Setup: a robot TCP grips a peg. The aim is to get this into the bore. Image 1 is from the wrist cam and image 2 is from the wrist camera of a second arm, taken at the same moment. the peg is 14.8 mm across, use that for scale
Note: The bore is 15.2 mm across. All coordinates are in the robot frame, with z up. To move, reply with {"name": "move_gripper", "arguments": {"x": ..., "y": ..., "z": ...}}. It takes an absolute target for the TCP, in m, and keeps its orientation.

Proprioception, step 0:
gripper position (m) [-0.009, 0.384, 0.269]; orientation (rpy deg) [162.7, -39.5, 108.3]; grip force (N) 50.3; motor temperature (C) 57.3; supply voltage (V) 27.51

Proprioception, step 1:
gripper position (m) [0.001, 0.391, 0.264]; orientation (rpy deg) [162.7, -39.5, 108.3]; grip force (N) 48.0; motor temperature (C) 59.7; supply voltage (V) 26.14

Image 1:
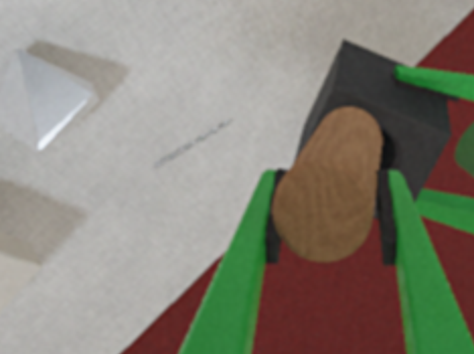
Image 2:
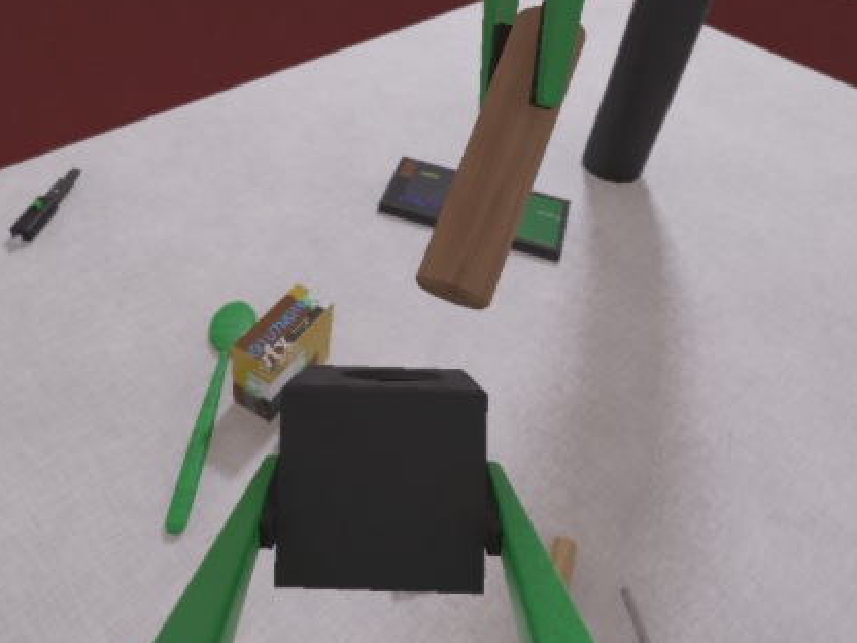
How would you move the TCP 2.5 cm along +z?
{"name": "move_gripper", "arguments": {"x": 0.001, "y": 0.391, "z": 0.289}}
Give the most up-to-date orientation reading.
[162.7, -39.5, 108.3]
